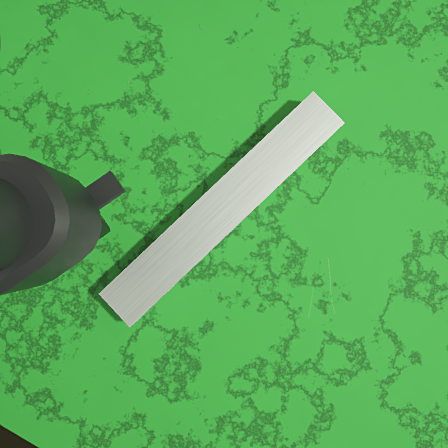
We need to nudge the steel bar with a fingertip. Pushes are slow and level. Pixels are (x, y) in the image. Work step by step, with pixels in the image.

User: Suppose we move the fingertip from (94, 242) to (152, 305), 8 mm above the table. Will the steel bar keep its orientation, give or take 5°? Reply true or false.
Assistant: Center of mass: (223, 208)
Looking along the push, its line passes 93 mm right of the center of mass.
Pushing on the right turns it counterclockwise.
Answer: false
